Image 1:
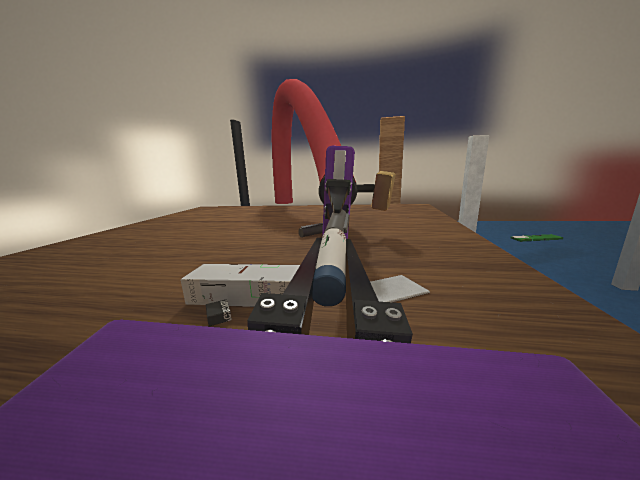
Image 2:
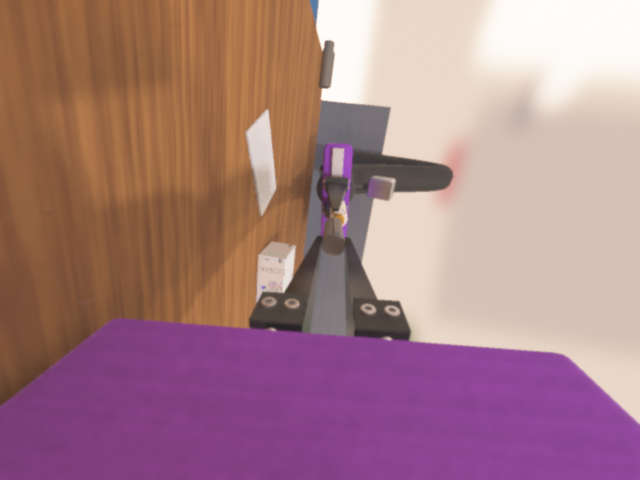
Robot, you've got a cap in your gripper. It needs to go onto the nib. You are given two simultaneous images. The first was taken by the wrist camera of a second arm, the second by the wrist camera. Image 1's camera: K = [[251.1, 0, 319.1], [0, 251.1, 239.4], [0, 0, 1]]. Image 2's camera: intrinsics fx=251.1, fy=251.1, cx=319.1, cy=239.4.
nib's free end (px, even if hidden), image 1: (335, 232)
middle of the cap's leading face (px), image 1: (333, 236)
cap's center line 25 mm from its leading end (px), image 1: (336, 226)
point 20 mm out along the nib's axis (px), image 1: (336, 224)
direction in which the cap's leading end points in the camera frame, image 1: [-0.16, 0.37, -0.92]
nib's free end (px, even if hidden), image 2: (338, 223)
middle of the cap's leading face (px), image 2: (332, 225)
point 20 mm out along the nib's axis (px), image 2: (338, 230)
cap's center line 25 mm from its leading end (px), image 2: (333, 232)
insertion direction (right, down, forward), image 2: [0.06, -0.34, 0.94]
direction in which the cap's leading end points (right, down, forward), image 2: [0.04, -0.29, 0.96]
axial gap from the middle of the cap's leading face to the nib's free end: 3.3 mm
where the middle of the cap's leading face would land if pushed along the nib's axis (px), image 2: (332, 224)
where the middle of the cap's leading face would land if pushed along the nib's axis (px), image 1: (333, 238)

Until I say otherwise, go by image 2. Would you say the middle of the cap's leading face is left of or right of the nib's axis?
left

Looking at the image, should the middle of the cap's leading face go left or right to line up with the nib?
right

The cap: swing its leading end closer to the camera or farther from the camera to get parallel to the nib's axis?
closer

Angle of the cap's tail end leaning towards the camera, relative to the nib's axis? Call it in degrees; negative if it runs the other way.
3
